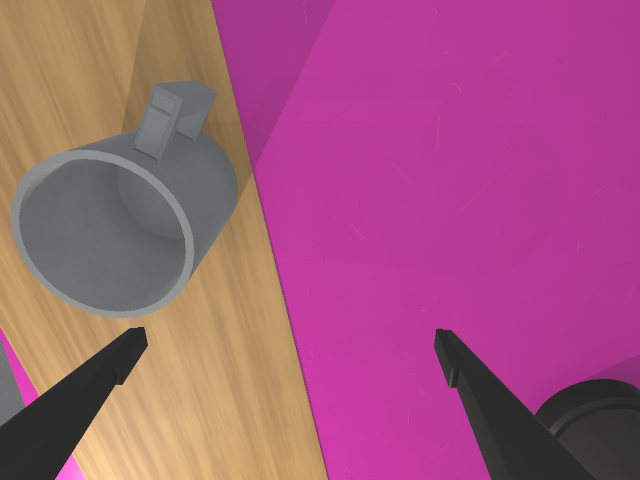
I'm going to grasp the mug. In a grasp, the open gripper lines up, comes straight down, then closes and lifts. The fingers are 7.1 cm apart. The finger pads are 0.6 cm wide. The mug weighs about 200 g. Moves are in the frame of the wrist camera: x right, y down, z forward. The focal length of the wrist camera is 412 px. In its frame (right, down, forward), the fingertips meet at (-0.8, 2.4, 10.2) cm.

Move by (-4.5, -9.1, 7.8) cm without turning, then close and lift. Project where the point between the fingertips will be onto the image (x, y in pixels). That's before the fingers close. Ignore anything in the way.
(199, 86)

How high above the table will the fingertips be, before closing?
5.2 cm

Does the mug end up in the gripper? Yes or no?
No
